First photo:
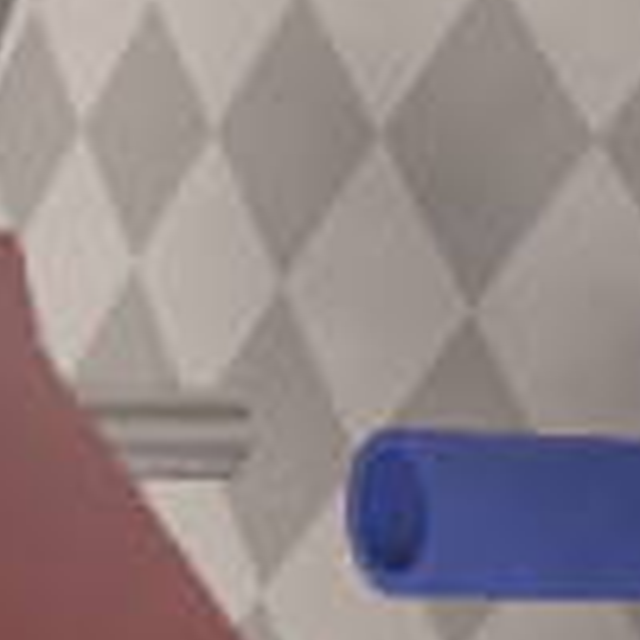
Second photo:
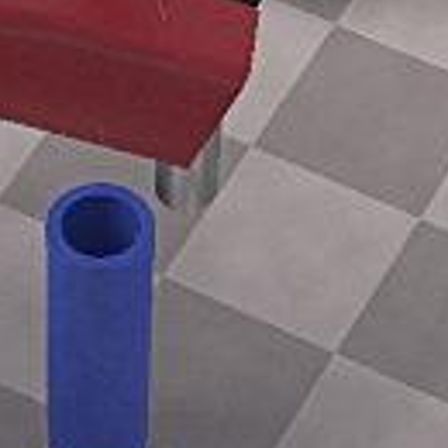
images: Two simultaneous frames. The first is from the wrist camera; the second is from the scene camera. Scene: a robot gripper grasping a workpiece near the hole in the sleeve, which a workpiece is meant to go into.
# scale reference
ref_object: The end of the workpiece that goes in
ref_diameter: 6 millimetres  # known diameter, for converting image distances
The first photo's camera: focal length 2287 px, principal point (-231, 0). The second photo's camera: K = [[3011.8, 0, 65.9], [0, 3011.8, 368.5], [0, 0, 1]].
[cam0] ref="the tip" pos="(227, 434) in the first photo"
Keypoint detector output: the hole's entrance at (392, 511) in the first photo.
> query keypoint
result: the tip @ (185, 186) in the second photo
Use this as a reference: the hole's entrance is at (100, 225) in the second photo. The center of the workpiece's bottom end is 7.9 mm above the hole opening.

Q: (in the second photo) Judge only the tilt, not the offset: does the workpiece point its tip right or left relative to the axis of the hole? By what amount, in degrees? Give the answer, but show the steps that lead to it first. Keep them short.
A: Tip at (185, 186)
10 mm back along its center line: (189, 118)
If it were straight, that would be at (189, 118)
The difference has a component of 0.0 px left
At about 10.88 px/mm, that's 0.0 / 10.88 = 0.0 mm
Its back end leans asin(0.0 / 10) = 0° that way
Final answer: 0 degrees
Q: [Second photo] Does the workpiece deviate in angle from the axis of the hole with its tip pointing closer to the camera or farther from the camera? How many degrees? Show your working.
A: Tip at (185, 186)
10 mm back along its center line: (189, 118)
If it were straight, that would be at (189, 118)
The difference has a component of 0.0 px closer to the camera
At about 8.35 px/mm, that's 0.0 / 8.35 = 0.0 mm
Its back end leans asin(0.0 / 10) = 0° that way
Final answer: 0 degrees
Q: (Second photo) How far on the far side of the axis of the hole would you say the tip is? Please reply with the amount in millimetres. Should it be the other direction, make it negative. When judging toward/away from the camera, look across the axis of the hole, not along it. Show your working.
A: The second photo: tip at (185, 186), hole at (100, 225)
The first photo: tip at (227, 434), hole at (392, 511)
Let g be the gap along the axis, d the offset away from the second photo's camera, and s the offset to the right in the second photo
s ≈ 8.1 mm
In the second photo it looks 3.8 mm out along the axis: 0.62 g + 0.79 d - 0.02 s = 3.8
In the first photo it looks -4.7 mm across the axis (down is positive): 0.9 d - 0.44 s = -4.7
Solving: g = 8.0 mm, d = -1.3 mm
Final answer: -1.3
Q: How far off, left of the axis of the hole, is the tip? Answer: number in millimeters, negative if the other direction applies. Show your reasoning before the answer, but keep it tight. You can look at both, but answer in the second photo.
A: Tip at (185, 186), hole at (100, 225)
Gap along the axis ≈ 7.9 mm
Pushed straight in, it lands at (183, 238)
Its miss has a component of 83.2 px right
Scale that way ≈ 10.32 px/mm
Offset = 83.2 / 10.32 = 8.1 mm
Final answer: -8.1
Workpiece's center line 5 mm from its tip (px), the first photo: (160, 431)
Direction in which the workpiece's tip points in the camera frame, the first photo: [0.94, 0.10, 0.33]
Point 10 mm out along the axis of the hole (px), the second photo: (101, 160)
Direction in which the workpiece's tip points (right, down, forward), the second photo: [0.00, 0.58, 0.82]
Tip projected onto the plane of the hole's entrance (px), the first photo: (331, 438)
